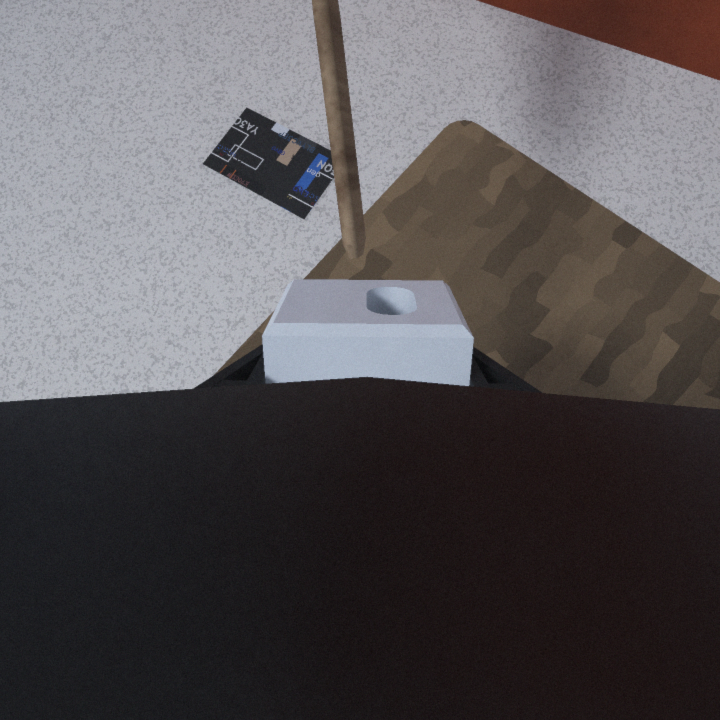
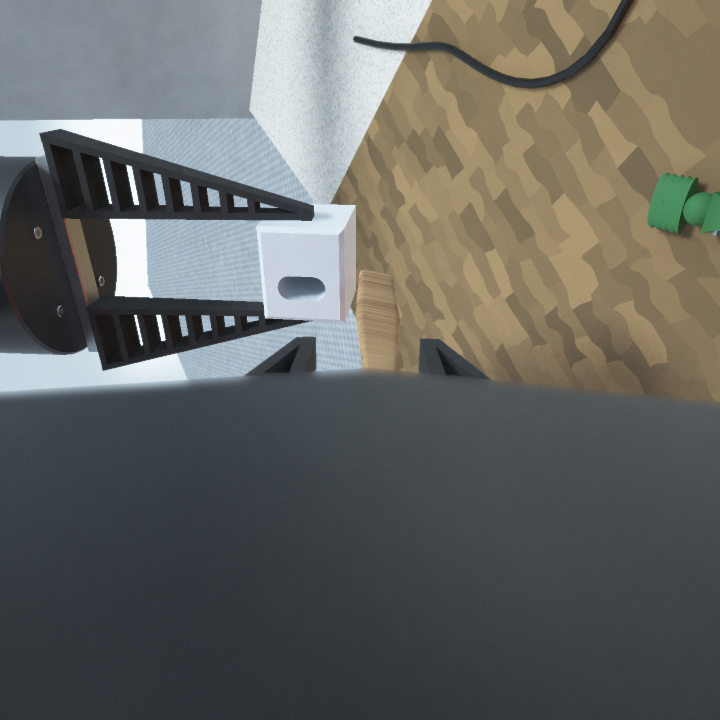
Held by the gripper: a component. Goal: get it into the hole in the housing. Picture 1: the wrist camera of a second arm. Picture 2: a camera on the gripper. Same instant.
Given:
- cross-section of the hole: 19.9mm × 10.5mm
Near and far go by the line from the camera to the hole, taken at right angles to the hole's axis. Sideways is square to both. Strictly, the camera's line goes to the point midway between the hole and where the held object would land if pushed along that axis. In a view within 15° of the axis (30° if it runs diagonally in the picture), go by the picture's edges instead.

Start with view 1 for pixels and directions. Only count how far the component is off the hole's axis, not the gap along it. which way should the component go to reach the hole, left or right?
right
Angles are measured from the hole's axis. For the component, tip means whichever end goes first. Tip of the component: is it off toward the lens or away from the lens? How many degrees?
Toward the lens, 5°
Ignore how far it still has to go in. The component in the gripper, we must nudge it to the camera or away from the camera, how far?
To the camera, 30.7 mm.
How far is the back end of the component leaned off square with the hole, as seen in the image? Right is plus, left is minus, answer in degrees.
-7°
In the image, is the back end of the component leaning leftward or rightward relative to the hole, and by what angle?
Leftward, 7°
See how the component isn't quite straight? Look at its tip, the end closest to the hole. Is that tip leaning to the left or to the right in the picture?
Right
